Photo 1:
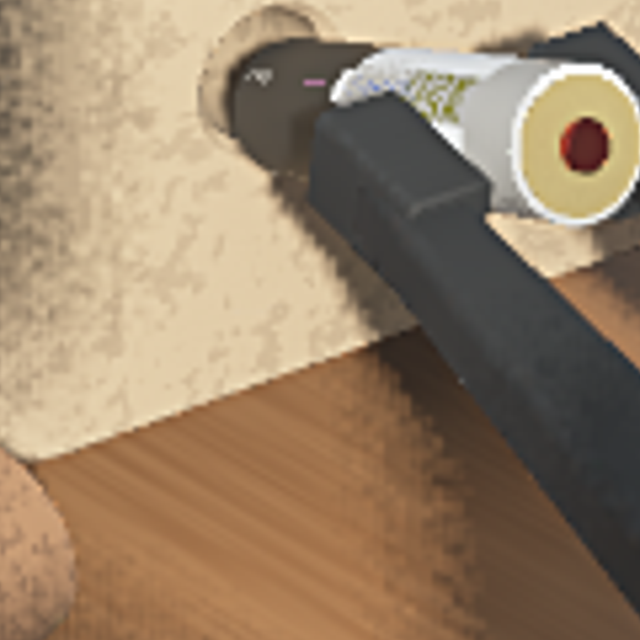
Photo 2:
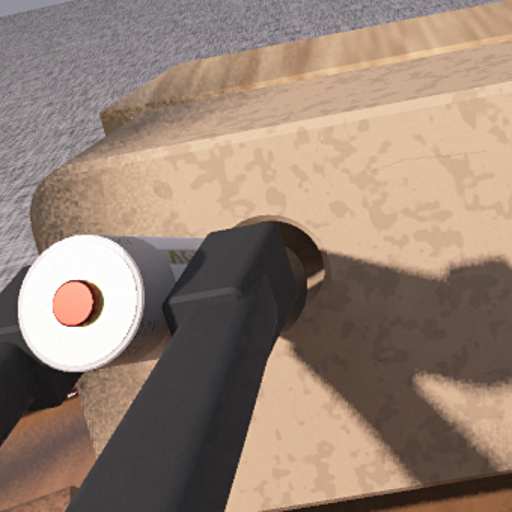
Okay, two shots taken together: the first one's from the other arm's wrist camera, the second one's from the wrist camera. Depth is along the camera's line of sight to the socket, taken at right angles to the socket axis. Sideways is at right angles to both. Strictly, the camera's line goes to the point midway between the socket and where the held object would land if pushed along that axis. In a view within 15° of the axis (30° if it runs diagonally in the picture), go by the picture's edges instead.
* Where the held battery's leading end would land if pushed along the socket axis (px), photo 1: [267, 87]
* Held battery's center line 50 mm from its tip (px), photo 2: [78, 302]
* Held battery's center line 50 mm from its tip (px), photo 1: [581, 145]
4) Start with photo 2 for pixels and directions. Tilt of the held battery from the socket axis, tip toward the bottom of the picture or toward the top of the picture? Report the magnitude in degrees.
Down, 21°
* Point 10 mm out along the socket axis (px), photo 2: [250, 299]
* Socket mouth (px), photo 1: [270, 80]
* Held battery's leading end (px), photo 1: [293, 107]
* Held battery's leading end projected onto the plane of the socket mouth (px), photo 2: [271, 276]
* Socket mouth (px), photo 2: [272, 271]
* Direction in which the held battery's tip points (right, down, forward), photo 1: [-0.44, -0.08, 0.89]
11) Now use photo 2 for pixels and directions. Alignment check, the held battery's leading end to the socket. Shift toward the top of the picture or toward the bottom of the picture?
Up
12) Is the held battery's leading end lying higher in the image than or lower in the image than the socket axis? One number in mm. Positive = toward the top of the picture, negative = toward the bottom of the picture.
-0.8
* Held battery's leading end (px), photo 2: [260, 290]
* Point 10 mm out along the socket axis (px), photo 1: [323, 121]
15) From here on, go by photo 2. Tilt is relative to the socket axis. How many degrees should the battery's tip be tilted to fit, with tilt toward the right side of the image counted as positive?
-4°
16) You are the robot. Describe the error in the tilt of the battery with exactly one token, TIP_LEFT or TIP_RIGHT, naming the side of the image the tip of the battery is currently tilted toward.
TIP_RIGHT
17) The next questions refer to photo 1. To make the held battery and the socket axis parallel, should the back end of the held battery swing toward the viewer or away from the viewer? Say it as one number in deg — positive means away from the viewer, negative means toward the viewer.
16
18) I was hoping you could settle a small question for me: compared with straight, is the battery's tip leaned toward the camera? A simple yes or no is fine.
No
